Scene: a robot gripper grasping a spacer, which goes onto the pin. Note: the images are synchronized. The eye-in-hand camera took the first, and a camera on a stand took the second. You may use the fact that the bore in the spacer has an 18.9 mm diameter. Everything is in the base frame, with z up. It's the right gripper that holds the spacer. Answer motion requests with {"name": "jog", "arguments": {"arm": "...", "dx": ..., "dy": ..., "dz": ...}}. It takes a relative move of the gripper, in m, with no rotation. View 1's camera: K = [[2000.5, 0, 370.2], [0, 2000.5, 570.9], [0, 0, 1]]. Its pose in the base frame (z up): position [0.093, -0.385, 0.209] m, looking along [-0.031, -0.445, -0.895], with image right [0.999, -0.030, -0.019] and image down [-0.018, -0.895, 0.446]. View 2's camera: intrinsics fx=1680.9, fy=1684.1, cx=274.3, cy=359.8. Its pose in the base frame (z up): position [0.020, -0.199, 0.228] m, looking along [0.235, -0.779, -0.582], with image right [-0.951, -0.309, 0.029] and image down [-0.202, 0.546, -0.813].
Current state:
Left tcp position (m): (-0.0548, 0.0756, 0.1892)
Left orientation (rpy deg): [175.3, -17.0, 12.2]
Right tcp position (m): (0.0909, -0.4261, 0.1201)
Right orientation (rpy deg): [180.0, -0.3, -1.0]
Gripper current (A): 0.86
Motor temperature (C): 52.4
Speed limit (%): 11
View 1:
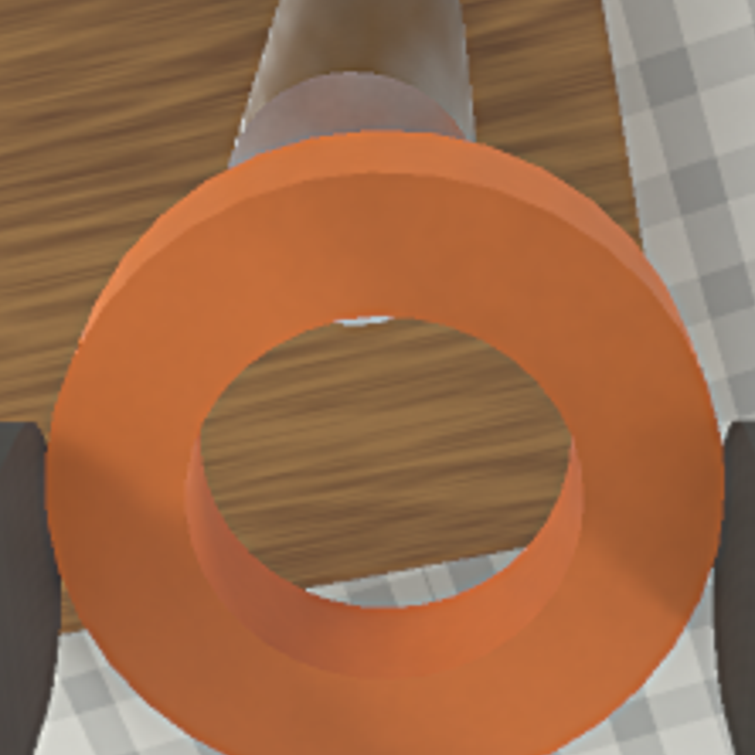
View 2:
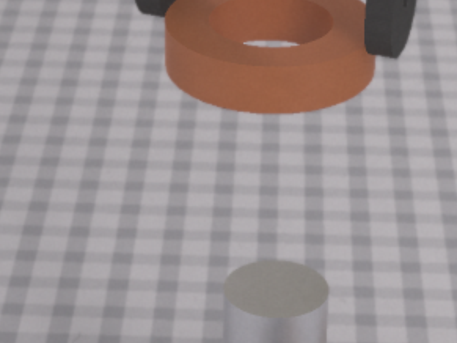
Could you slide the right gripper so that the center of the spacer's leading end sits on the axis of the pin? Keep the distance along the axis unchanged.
{"name": "jog", "arguments": {"arm": "right", "dx": -0.0027, "dy": 0.0014, "dz": 0.0000}}
